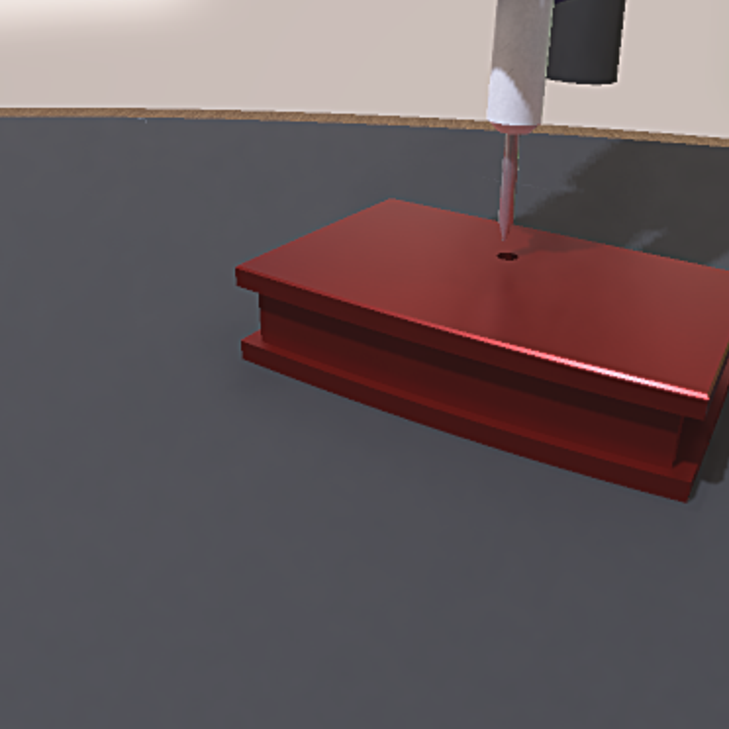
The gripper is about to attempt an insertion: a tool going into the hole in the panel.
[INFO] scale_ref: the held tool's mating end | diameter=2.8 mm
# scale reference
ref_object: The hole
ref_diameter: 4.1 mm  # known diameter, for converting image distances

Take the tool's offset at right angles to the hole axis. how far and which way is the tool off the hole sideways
0.8 mm left
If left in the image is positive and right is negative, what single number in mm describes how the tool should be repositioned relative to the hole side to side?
-0.8 mm
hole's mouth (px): (507, 256)
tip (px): (504, 241)
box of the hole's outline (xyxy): [496, 252, 518, 260]
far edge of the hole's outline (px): (507, 252)
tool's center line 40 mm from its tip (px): (523, 23)
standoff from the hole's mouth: 3.0 mm
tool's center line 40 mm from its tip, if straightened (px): (523, 23)
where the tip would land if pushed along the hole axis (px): (503, 257)
